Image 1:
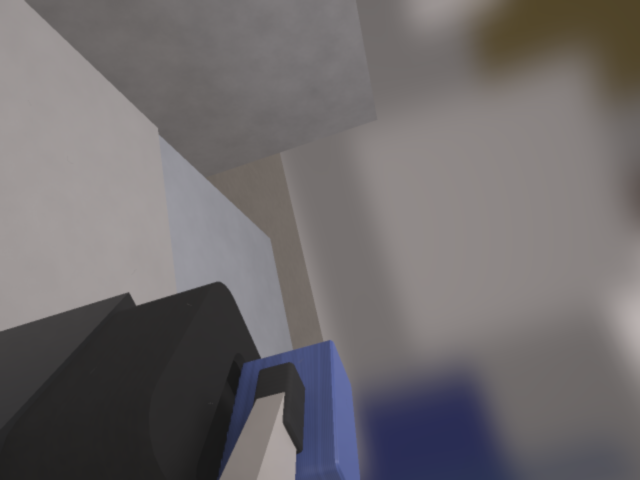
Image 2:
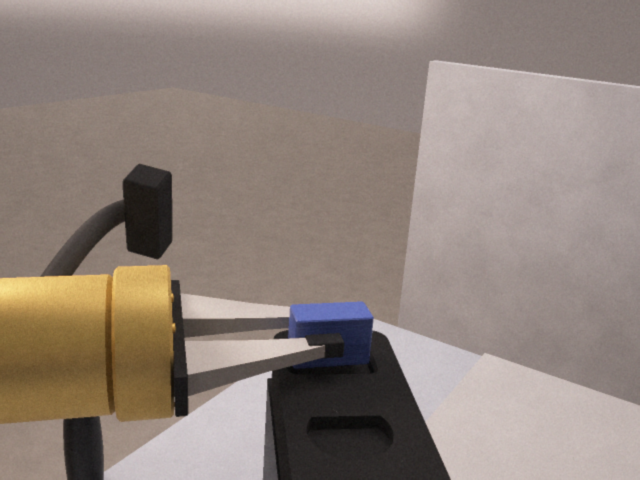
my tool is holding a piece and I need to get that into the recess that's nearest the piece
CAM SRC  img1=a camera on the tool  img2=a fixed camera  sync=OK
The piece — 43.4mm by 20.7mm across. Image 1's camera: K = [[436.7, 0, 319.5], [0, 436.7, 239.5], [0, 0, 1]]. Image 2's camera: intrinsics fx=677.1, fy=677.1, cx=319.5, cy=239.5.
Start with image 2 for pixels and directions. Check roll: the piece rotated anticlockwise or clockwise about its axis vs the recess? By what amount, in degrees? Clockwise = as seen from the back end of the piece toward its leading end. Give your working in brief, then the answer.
Across its leading end, its midline runs from (291, 359) to (363, 355)
Matched to the recess, that would run from (290, 357) to (364, 357)
So it's rolled about 6° anticlockwise
=> anticlockwise, 6°
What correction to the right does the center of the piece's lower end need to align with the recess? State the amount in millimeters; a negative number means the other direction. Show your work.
Leading end at (327, 357), recess at (330, 360)
Gap along the axis ≈ 2.1 mm
Pushed straight in, it lands at (327, 360)
Its miss has a component of 3.4 px to the left
Scale that way ≈ 1.77 px/mm
Offset = 3.4 / 1.77 = 1.9 mm
=> 1.9
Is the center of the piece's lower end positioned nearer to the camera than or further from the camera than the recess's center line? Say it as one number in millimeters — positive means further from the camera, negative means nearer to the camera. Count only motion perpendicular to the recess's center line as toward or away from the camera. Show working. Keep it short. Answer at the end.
Image 2: leading end at (327, 357), recess at (330, 360)
Image 1: leading end at (244, 442), recess at (238, 438)
Let g be the gap along the axis, d the offset away from image 2's camera, and s the offset to the right in image 2
s ≈ -1.9 mm
In image 2 it looks 1.7 mm out along the axis: 0.86 g + 0.51 d = 1.7
In image 1 it looks 1.3 mm across the axis (down is positive): -0.86 d - 0.51 s = 1.3
Solving: g = 2.2 mm, d = -0.4 mm
=> -0.4
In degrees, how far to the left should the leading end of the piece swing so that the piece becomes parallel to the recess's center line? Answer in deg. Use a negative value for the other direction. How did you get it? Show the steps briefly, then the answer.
Leading end at (327, 357)
20 mm back along its center line: (330, 326)
If it were straight, that would be at (330, 326)
The difference has a component of 0.0 px to the left
At about 1.8 px/mm, that's 0.0 / 1.8 = 0.0 mm
Its back end leans asin(0.0 / 20) = 0° that way
=> 0
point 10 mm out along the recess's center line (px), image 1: (272, 430)
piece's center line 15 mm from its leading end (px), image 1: (295, 429)
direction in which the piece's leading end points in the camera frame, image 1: [-0.95, 0.29, 0.13]
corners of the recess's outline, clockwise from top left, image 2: (287, 350), (367, 349), (375, 371), (291, 372)
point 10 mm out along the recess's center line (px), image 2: (332, 345)
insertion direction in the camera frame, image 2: [-0.07, 0.93, 0.36]
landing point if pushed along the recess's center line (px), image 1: (237, 444)
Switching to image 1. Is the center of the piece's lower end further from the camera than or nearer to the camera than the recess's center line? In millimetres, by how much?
nearer, 1.5 mm
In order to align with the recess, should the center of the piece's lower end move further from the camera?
yes
